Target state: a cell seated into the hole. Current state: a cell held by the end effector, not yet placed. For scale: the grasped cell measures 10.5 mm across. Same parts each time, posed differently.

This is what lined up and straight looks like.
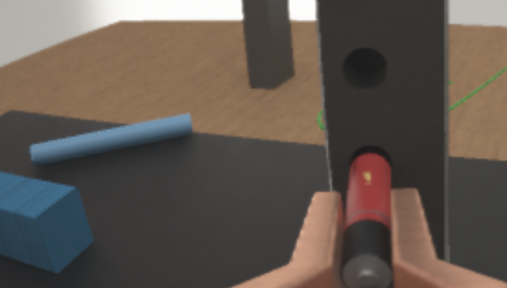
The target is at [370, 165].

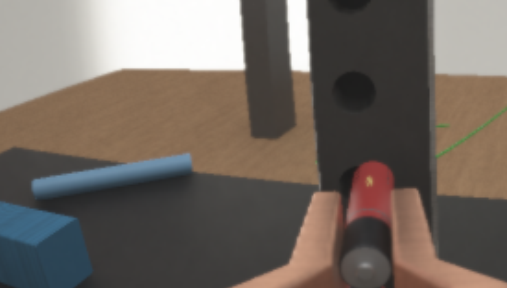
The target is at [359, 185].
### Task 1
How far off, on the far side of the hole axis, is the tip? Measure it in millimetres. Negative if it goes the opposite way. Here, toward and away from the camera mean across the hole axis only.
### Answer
-5
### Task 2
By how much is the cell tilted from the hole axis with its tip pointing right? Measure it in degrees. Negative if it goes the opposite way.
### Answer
1
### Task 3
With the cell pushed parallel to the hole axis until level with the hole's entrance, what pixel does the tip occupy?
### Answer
[374, 170]

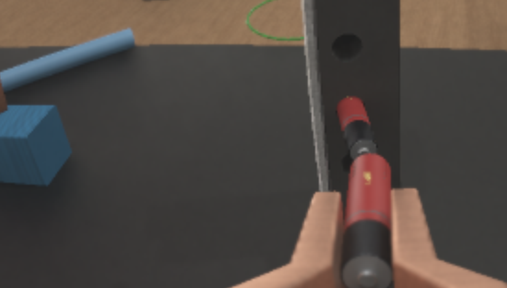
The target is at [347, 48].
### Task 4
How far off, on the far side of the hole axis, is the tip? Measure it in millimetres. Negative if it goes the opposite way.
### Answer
1
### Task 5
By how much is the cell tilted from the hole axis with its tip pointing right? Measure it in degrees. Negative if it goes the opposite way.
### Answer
9
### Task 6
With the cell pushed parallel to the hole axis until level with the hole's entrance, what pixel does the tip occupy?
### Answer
[334, 53]

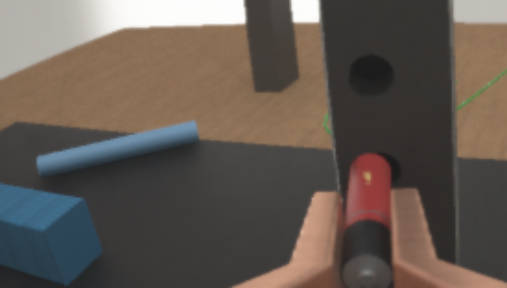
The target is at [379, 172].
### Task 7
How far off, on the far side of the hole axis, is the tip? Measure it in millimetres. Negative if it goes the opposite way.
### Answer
-1
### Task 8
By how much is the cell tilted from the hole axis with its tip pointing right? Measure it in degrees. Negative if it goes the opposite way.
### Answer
0
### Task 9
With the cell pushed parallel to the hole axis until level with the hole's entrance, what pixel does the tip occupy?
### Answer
[370, 167]

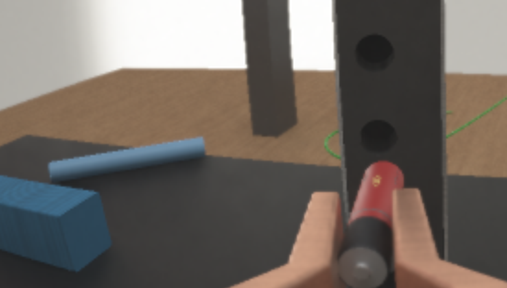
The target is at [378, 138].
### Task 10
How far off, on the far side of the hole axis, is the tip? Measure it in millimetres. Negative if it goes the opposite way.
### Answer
2
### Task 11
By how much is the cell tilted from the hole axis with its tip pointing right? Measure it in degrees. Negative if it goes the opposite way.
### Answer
5
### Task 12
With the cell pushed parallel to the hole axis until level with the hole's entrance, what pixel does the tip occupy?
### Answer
[384, 144]

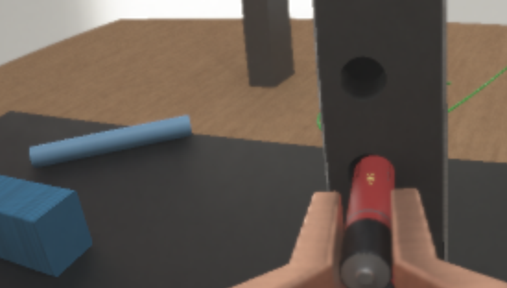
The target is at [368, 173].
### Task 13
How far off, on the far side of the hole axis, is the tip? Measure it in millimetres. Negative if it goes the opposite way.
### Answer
-1
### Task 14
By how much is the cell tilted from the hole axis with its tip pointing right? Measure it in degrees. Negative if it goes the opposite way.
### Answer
2
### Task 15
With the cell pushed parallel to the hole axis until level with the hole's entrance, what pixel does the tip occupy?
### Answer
[374, 170]

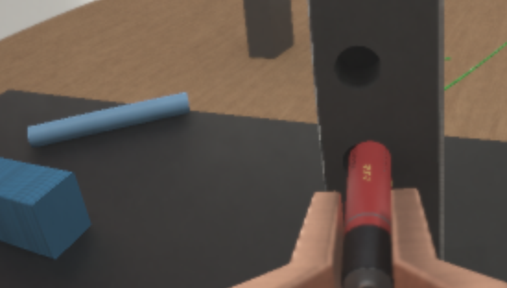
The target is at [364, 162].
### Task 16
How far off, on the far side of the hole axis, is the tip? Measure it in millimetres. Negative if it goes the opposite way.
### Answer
-3
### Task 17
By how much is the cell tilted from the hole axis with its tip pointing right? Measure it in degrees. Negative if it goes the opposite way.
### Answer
0
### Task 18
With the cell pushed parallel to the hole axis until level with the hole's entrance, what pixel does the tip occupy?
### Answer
[370, 152]

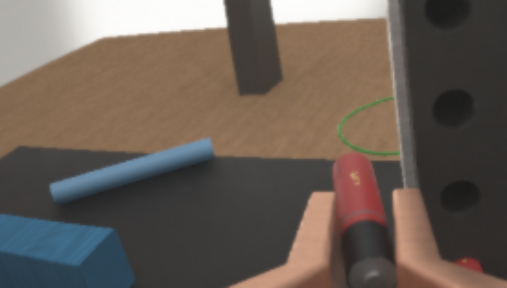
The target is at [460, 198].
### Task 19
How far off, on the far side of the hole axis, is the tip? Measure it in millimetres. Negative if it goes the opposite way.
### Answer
-15
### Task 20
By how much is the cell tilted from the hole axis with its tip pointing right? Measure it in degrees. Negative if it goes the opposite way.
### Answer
-5
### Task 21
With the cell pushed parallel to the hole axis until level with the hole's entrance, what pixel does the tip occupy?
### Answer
[352, 167]
